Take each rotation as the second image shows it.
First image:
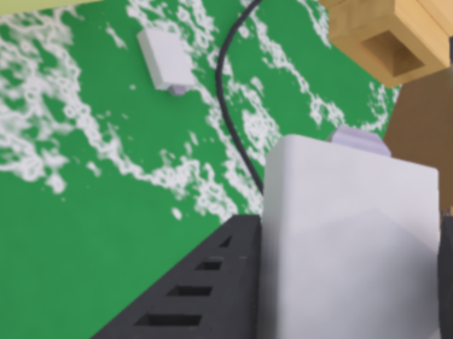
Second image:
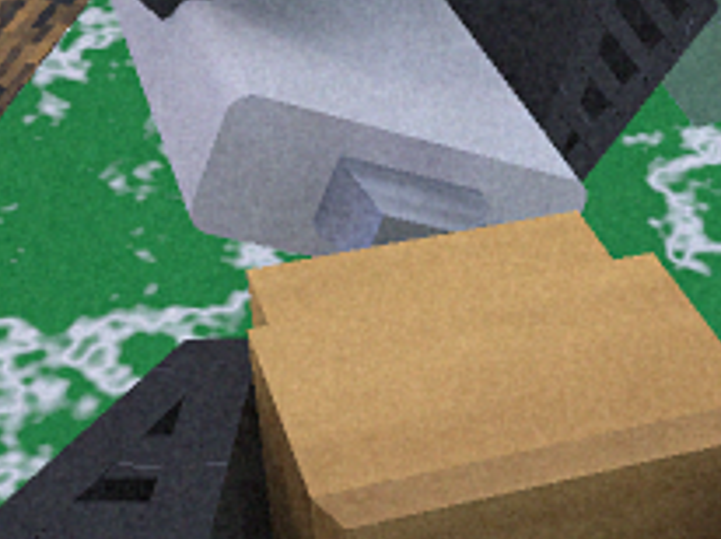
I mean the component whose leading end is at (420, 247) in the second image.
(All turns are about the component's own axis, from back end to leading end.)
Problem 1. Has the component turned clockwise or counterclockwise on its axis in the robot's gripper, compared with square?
counterclockwise
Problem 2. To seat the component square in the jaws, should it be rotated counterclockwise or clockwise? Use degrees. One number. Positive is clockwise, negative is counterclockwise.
28
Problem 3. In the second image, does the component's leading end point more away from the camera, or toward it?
toward
